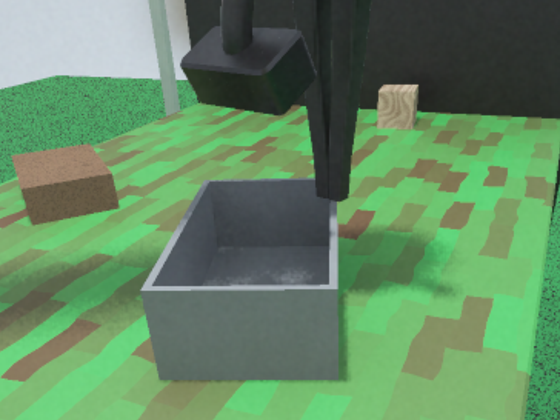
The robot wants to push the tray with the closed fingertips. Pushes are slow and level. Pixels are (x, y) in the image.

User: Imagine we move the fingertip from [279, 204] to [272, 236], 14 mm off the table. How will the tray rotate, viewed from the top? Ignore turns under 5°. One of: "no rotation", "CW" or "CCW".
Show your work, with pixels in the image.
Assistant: In the image, it goes mostly down.
The center of mass is at [261, 274]. Projected to the push's height, it's at [262, 281].
The push's line passes through the center of mass.
Pushing down, through the center of mass, slides it with almost no turn.
Answer: no rotation
